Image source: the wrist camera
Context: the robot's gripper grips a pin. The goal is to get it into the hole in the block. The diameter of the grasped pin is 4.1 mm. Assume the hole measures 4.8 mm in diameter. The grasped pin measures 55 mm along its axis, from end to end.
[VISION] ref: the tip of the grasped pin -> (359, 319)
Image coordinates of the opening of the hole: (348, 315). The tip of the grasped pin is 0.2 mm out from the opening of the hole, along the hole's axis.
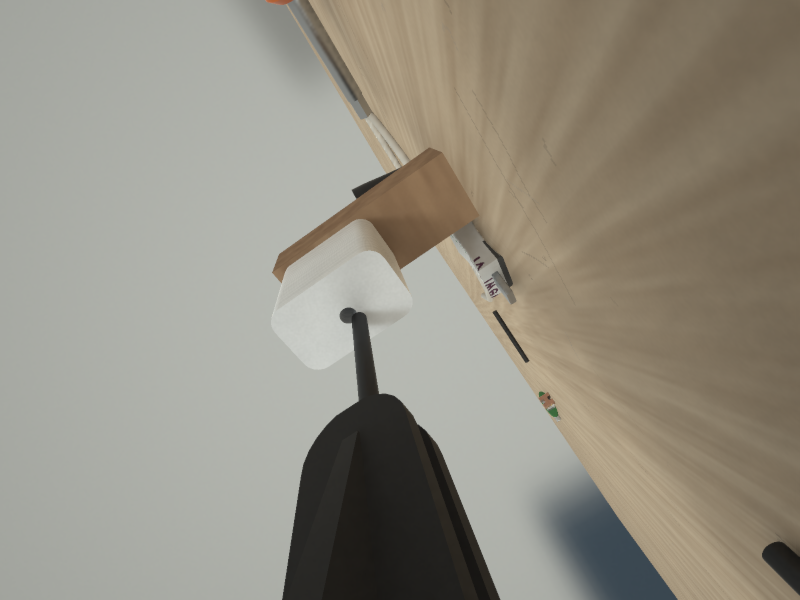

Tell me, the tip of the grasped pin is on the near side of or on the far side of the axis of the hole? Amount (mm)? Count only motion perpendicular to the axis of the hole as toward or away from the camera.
far side, 1.2 mm
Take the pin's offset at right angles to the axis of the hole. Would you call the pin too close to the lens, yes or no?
No
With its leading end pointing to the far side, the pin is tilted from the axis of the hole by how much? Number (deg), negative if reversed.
0
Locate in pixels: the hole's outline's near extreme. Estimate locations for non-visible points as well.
(347, 307)
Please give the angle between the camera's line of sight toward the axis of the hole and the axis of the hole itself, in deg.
25°
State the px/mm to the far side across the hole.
3.4
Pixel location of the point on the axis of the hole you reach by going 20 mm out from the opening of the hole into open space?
(351, 352)
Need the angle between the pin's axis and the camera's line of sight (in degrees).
25°
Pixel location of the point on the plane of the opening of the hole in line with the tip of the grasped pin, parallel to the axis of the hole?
(359, 318)
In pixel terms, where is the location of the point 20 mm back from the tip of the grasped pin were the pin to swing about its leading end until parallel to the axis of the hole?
(363, 356)
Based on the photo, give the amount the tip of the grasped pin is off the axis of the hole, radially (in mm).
3.0 mm
